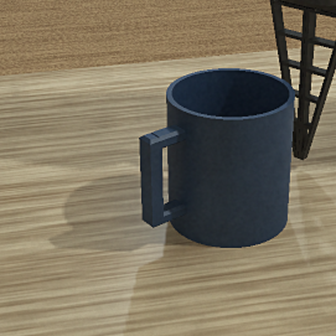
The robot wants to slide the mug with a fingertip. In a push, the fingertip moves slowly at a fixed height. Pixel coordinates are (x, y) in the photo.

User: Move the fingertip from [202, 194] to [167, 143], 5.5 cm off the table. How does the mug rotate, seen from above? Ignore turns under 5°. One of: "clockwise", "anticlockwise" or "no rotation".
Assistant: clockwise
